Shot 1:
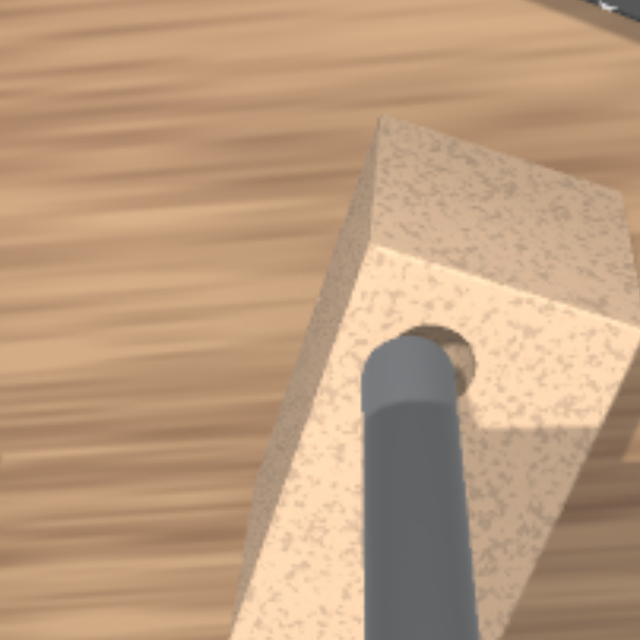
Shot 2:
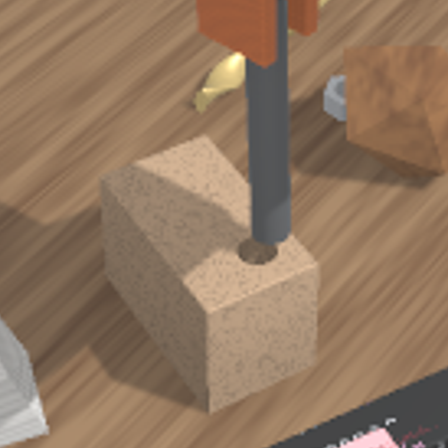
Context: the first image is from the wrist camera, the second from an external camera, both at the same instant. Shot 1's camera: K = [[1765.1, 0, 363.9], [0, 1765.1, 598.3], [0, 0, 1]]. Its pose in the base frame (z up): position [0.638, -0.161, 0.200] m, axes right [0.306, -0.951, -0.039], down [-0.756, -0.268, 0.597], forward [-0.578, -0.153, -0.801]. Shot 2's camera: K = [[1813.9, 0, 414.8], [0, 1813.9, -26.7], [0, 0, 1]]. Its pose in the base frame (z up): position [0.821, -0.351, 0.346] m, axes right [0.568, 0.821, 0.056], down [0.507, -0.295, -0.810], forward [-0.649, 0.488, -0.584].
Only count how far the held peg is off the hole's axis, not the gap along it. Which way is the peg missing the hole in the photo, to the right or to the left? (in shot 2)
It's missing it to the right.
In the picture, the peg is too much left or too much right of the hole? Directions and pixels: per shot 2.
Too much right
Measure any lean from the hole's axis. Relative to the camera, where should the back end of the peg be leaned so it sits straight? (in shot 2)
Away from the camera
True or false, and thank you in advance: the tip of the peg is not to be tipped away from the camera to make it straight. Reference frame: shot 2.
True
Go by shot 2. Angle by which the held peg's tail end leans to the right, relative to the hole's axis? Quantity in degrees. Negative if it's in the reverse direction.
-1.6
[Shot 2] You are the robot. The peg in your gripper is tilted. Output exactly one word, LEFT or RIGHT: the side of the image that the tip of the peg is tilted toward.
RIGHT
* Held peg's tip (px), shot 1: (408, 377)
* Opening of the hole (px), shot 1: (429, 366)
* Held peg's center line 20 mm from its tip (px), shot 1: (413, 483)
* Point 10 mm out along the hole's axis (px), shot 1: (428, 414)
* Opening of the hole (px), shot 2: (257, 250)
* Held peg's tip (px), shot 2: (271, 230)
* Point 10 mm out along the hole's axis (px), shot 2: (257, 220)
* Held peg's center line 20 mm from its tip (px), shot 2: (269, 169)
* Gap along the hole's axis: 7 mm
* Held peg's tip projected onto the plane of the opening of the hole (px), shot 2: (270, 250)
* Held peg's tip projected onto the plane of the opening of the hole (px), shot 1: (409, 346)
